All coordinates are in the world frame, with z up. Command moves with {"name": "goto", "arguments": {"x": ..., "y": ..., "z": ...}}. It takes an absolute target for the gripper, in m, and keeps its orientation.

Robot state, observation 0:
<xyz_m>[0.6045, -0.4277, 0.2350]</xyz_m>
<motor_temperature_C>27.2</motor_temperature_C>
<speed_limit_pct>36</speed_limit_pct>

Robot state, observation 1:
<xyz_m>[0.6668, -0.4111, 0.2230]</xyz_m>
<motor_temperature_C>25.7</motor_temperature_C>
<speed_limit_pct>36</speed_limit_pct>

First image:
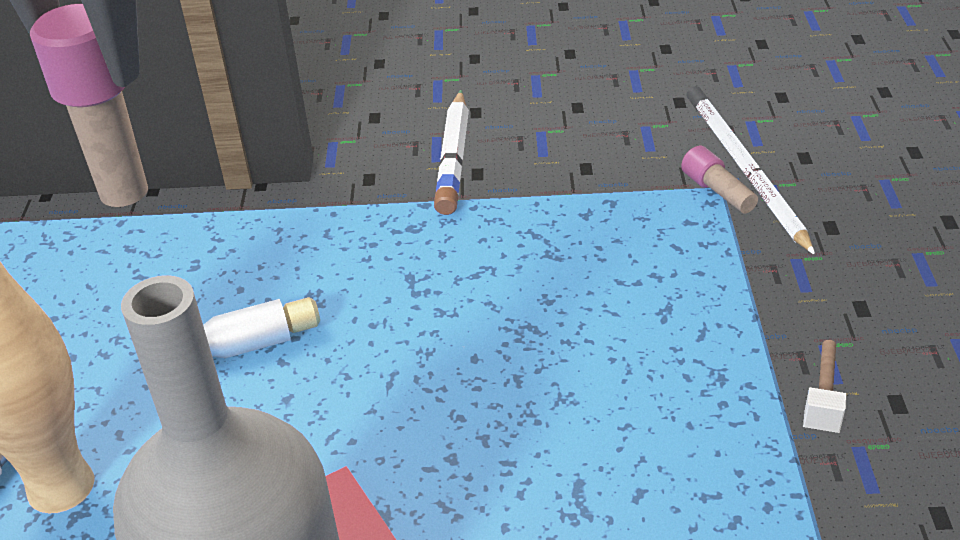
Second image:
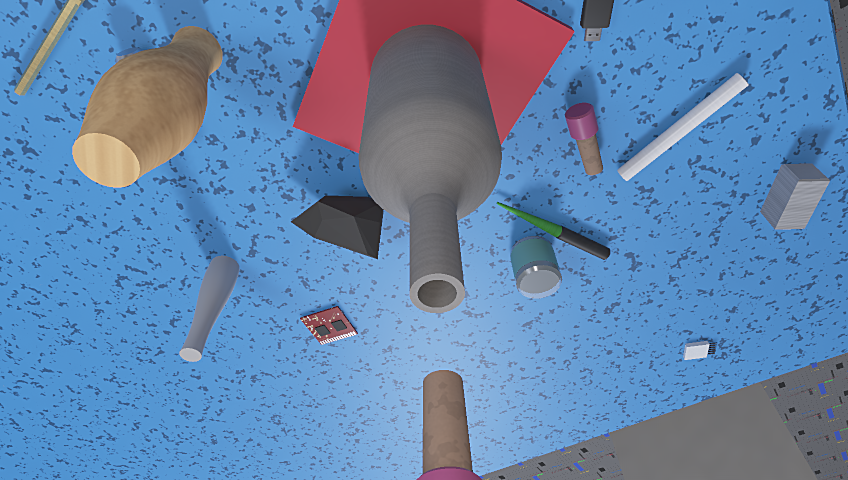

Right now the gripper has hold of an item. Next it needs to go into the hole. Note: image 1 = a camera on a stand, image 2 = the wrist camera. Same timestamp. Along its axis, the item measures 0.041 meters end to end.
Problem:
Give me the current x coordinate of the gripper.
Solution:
0.6668

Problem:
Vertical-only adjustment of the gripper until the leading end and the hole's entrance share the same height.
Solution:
{"name": "goto", "arguments": {"x": 0.6668, "y": -0.4111, "z": 0.1913}}

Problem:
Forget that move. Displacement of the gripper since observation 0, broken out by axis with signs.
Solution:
[0.0623, 0.0166, -0.0120]

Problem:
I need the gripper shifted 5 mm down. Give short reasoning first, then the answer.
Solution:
Now at [0.6668, -0.4111, 0.2230]
Move by [0.0000, 0.0000, -0.0050]
x: 0.6668 + 0.0000 = 0.6668
y: -0.4111 + 0.0000 = -0.4111
z: 0.2230 - 0.0050 = 0.2180
=> {"name": "goto", "arguments": {"x": 0.6668, "y": -0.4111, "z": 0.2180}}
